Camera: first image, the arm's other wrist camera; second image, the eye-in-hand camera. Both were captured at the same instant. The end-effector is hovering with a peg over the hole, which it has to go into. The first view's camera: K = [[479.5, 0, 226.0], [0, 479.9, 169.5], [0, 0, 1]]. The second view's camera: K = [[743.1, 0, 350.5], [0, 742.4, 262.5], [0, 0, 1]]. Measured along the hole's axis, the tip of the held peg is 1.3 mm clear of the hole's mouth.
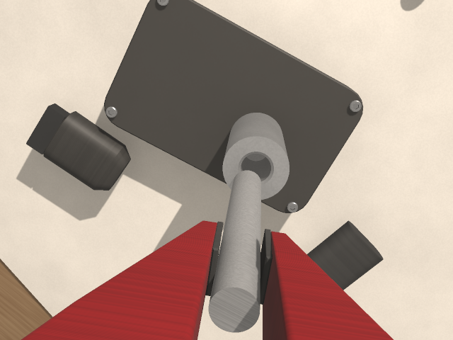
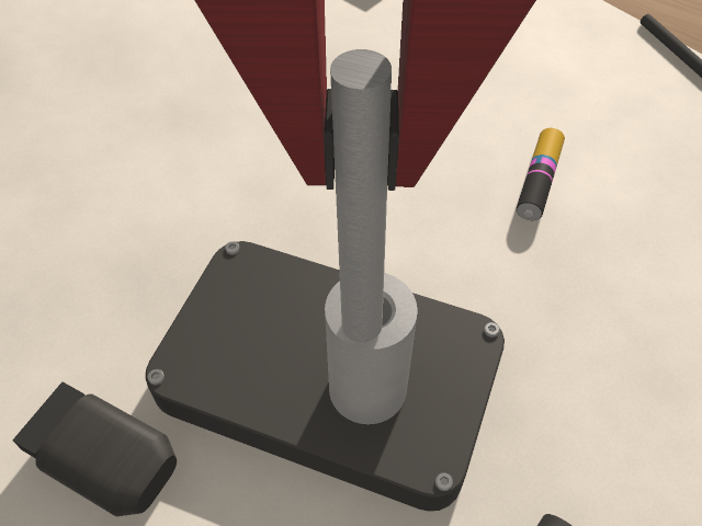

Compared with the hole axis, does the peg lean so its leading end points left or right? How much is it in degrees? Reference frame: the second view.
Right, 0.8 deg
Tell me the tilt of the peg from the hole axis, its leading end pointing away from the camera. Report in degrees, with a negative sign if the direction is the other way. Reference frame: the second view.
-0.7
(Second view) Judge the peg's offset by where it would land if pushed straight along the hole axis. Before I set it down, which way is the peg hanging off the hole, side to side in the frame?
Left
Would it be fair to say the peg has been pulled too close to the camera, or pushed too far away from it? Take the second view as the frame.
pulled
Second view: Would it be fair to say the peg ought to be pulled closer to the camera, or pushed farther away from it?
pushed
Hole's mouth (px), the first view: (255,168)
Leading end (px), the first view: (247,184)
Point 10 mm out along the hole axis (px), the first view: (255,177)
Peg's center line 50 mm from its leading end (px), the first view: (241,241)
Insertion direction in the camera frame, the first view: [0.06, -0.30, 0.95]
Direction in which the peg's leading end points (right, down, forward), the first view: [0.07, -0.28, 0.96]
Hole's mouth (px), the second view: (371,308)
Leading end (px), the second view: (362,324)
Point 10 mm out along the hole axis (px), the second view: (371,287)
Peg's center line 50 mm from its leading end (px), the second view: (361,196)
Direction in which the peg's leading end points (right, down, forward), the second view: [0.01, 0.59, 0.80]
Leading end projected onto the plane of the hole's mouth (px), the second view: (362,327)
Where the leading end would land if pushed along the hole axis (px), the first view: (247,182)
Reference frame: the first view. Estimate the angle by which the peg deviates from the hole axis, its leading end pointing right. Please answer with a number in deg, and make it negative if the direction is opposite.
0.7
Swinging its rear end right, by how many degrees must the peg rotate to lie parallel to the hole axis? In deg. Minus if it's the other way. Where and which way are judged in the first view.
0.7
